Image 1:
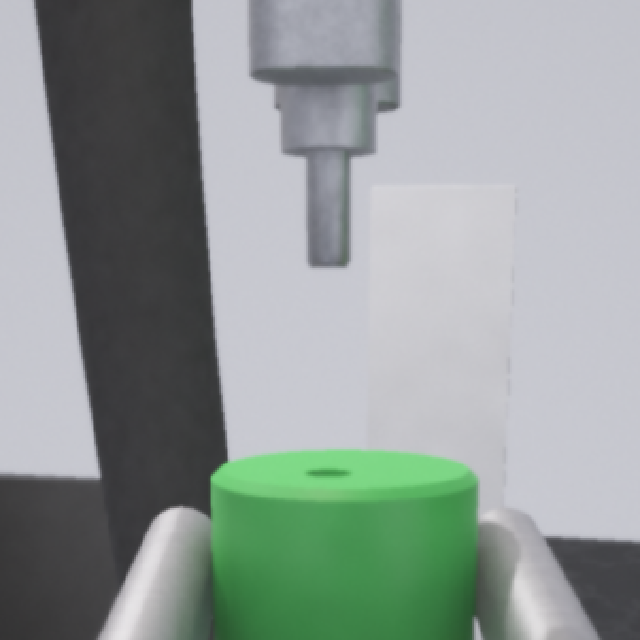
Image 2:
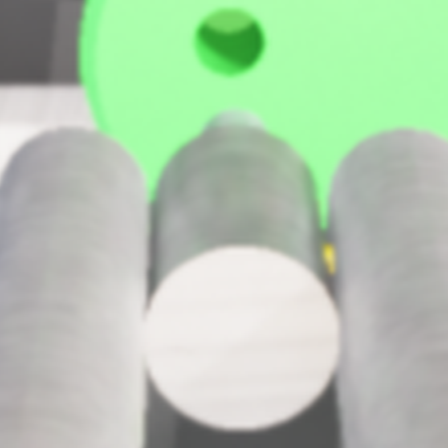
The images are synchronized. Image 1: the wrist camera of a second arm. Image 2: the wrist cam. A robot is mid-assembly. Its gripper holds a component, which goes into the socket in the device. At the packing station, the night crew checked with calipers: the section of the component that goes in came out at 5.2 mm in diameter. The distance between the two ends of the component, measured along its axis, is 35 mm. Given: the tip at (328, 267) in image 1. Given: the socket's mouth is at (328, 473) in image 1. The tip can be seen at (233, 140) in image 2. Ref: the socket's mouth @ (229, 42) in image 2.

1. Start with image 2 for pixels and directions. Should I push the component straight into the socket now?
Yes. It's lined up and straight, so guide it straight in.
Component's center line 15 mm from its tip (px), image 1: (328, 134)
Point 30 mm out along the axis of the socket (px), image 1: (328, 219)
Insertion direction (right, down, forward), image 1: [0.00, 0.98, 0.20]
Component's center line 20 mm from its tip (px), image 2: (237, 243)
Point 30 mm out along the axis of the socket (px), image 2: (234, 166)
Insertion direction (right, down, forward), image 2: [-0.02, -0.31, 0.95]
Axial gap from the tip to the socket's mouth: 24.5 mm
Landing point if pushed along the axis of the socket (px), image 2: (229, 42)
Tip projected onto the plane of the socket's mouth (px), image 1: (328, 473)
